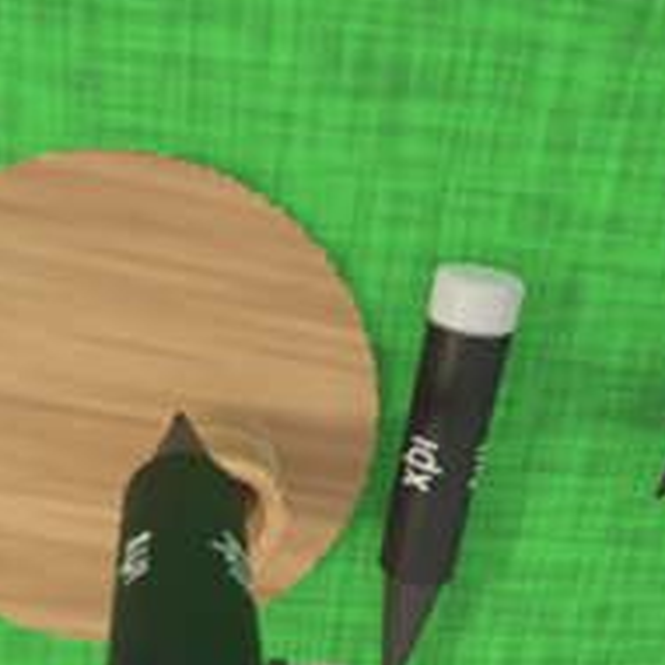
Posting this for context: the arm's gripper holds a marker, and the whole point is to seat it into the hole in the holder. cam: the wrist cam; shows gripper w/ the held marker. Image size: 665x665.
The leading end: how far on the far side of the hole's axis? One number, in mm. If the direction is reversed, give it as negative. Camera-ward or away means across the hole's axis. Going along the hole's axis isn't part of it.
-20.5
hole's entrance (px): (220, 522)
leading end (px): (180, 416)
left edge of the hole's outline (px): (172, 525)
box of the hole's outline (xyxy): [172, 479, 267, 564]
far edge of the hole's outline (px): (222, 564)
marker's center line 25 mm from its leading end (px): (181, 479)
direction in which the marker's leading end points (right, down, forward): [-0.10, -0.46, 0.88]
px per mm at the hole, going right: 5.9
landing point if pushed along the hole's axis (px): (180, 410)
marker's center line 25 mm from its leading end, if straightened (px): (182, 481)
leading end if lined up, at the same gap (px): (220, 529)
